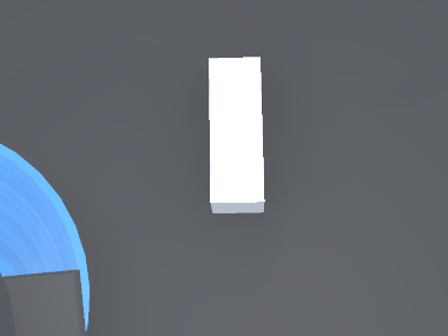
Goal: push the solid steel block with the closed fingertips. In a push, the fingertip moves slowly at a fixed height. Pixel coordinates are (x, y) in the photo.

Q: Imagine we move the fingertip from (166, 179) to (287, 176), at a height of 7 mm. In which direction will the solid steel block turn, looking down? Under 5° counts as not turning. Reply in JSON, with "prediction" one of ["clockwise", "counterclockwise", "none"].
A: {"prediction": "counterclockwise"}
